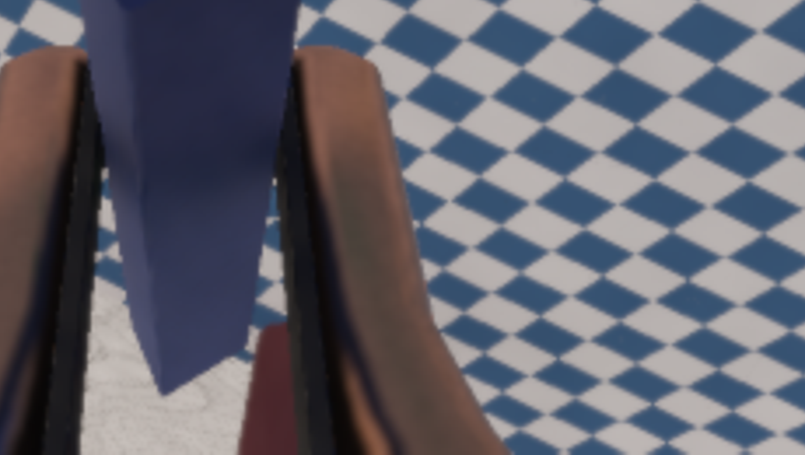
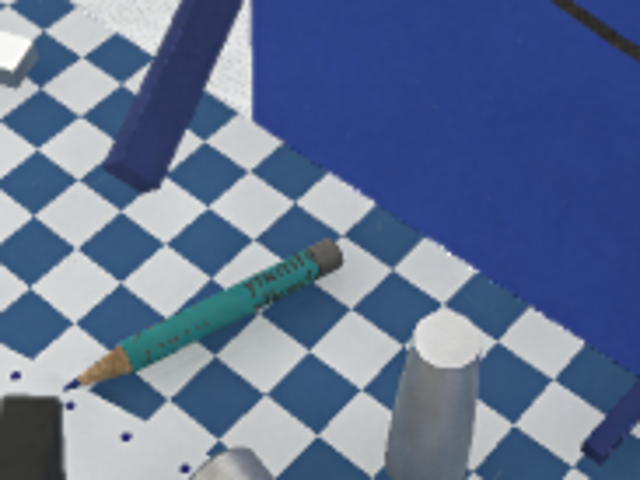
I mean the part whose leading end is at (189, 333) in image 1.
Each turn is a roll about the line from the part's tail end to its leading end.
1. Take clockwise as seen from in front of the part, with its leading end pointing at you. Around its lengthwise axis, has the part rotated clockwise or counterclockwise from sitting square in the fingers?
Clockwise

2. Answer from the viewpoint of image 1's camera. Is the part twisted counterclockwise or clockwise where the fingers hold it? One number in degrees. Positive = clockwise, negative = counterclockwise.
-27

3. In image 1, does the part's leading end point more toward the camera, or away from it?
Away

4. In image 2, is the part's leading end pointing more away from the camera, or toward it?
Toward
